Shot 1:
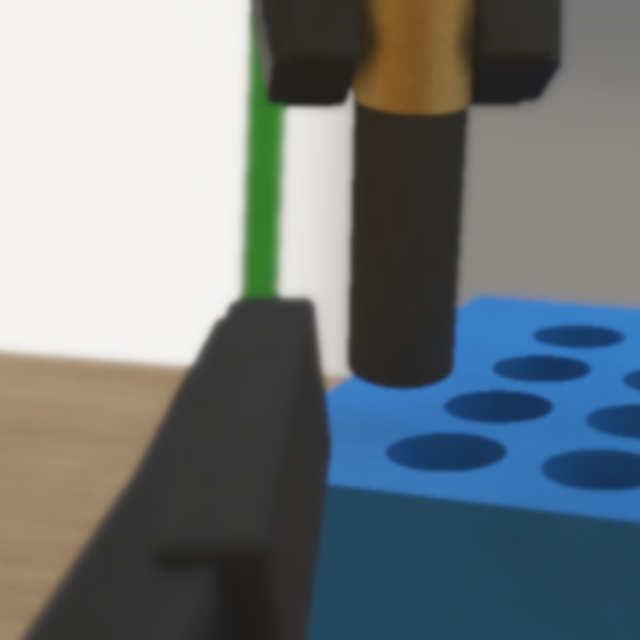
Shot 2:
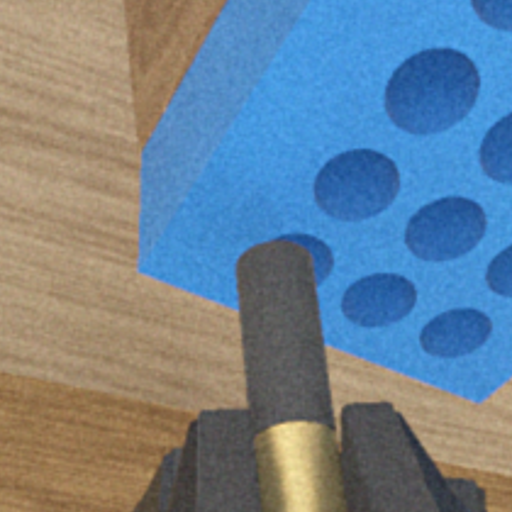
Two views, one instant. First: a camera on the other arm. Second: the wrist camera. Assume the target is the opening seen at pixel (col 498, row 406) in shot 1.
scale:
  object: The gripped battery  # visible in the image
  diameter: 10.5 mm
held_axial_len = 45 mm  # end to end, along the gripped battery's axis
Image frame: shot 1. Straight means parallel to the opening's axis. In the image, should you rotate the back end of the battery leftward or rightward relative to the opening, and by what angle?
Leftward, 3°
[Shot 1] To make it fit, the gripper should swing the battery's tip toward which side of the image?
Right
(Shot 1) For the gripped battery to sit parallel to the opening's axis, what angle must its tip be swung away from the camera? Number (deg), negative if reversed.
-9
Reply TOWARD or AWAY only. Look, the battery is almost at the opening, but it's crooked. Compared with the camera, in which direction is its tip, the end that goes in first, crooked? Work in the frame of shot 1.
AWAY
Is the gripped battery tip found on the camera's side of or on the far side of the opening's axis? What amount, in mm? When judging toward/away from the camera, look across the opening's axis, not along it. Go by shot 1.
camera's side, 8.8 mm
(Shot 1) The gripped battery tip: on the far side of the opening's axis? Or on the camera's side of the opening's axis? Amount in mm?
camera's side, 8.8 mm
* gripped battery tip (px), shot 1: (400,368)
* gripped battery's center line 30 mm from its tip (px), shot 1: (412,63)
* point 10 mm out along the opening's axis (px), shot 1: (499,313)
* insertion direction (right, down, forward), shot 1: [-0.02, 0.96, 0.28]
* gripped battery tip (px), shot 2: (273,263)
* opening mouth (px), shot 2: (356,186)
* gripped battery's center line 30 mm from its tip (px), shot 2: (296,465)
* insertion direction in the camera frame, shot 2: [-0.06, -0.81, 0.58]
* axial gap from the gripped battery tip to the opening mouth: 6.7 mm
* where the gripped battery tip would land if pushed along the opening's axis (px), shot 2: (270,230)
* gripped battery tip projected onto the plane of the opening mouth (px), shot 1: (401,433)
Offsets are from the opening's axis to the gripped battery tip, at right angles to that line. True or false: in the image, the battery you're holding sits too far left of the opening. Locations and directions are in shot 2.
True
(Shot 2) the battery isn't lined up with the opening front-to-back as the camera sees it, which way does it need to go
forward, toward the camera
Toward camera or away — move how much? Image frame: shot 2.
4.9 mm toward the camera.
